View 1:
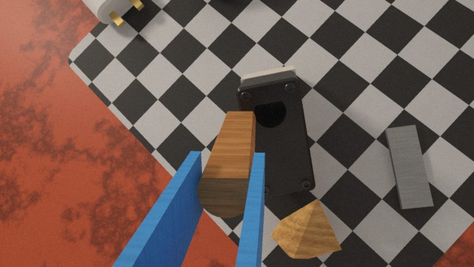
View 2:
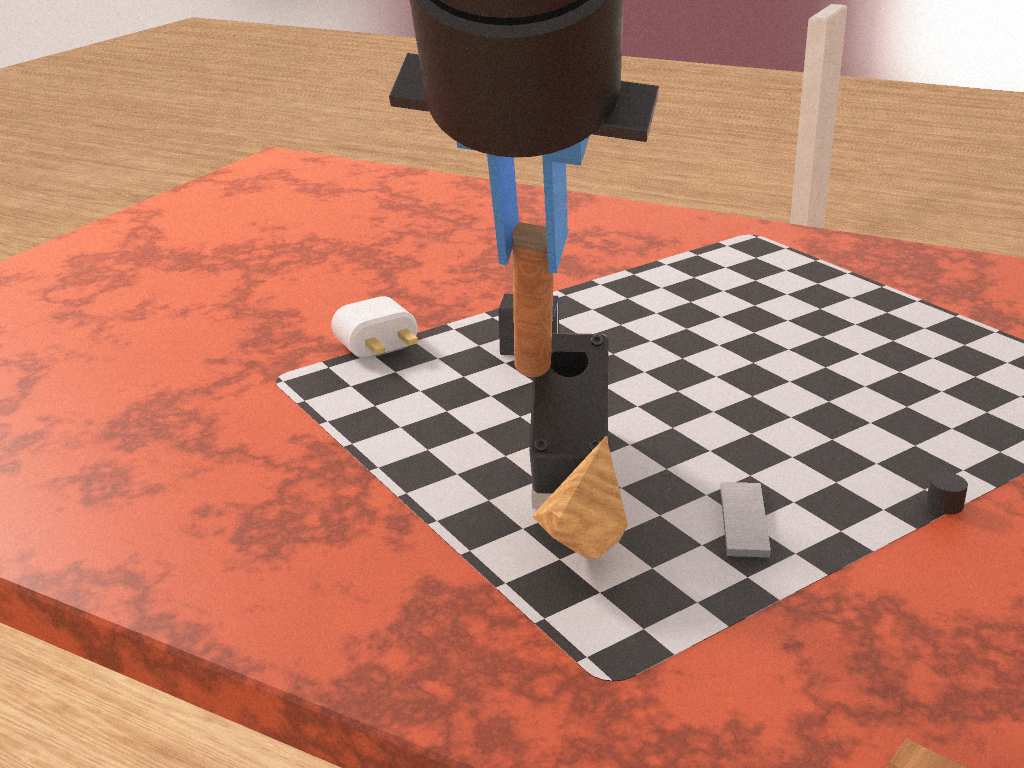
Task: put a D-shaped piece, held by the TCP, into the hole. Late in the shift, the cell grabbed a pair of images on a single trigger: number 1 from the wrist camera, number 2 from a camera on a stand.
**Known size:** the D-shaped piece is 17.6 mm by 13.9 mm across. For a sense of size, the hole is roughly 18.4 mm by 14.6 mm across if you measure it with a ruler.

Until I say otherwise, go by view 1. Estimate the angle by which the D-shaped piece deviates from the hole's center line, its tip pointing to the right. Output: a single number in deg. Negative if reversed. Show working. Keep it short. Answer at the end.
Tip at (240, 119)
50 mm back along its center line: (234, 146)
If it were straight, that would be at (229, 147)
The difference has a component of 5.3 px to the right
At about 2.26 px/mm, that's 5.3 / 2.26 = 2.3 mm
Its tail end leans asin(2.3 / 50) = 3° that way, so its tip points to the left
Answer: -3

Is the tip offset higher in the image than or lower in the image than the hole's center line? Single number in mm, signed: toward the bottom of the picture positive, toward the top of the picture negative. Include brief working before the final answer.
Tip at (240, 119), hole at (270, 112)
Gap along the axis ≈ 0.6 mm
Pushed straight in, it lands at (240, 119)
Its miss has a component of 7.9 px toward the bottom of the picture
Scale that way ≈ 1.69 px/mm
Offset = 7.9 / 1.69 = 4.7 mm
Answer: +4.7

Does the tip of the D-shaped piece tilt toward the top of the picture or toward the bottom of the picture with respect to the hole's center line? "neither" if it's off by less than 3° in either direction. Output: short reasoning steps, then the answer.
Tip at (240, 119)
50 mm back along its center line: (234, 146)
If it were straight, that would be at (229, 147)
The difference has a component of 0.8 px toward the top of the picture
At about 2.16 px/mm, that's 0.8 / 2.16 = 0.4 mm
Its tail end leans asin(0.4 / 50) = 0° that way
Answer: neither

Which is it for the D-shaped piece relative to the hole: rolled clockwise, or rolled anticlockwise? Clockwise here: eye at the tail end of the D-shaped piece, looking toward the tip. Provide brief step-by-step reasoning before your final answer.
Across its tip, its midline runs from (225, 119) to (255, 119)
Matched to the hole, that would run from (225, 122) to (255, 117)
So it's rolled about 11° clockwise
Answer: Clockwise
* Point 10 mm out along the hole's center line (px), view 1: (269, 116)
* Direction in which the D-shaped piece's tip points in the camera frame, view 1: [0.06, -0.28, 0.96]
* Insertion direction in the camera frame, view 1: [0.11, -0.28, 0.95]
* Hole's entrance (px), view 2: (569, 361)
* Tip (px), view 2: (532, 361)
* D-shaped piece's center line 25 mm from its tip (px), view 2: (532, 332)
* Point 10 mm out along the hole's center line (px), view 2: (568, 349)
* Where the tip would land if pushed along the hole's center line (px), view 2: (532, 362)
